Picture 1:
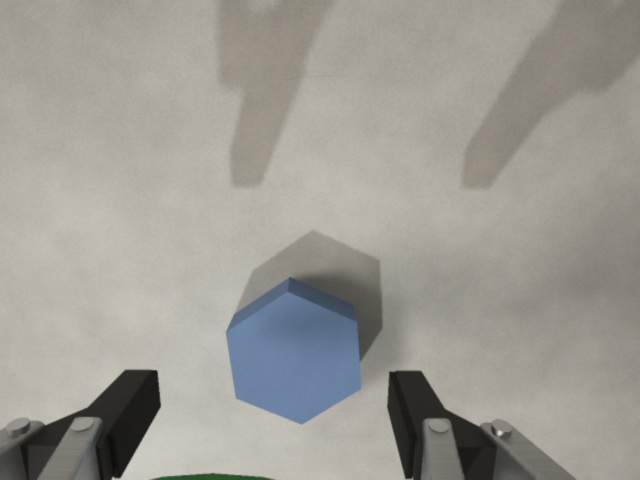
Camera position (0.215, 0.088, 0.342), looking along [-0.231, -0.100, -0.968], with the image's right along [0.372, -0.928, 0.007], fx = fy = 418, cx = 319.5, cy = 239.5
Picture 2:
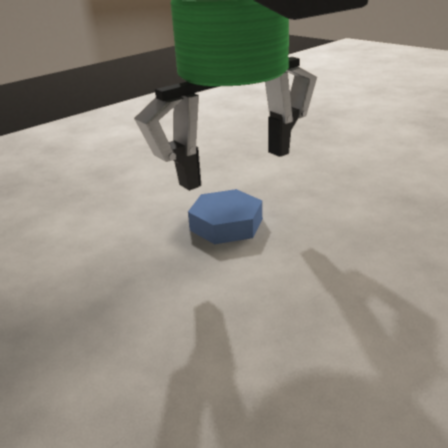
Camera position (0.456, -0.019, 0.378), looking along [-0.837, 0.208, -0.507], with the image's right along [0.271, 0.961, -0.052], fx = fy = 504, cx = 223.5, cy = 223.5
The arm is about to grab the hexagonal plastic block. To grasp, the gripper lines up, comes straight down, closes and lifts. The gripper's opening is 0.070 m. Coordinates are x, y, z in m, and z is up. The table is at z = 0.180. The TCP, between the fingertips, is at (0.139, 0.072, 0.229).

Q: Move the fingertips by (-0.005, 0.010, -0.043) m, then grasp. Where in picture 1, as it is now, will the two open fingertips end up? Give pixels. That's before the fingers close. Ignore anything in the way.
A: (170, 327) and (342, 328)

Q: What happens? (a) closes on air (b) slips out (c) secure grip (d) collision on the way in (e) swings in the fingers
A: d

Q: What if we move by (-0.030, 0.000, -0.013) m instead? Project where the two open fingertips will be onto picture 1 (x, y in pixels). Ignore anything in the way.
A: (149, 435) and (346, 435)

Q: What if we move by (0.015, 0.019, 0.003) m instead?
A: (105, 330) and (349, 331)
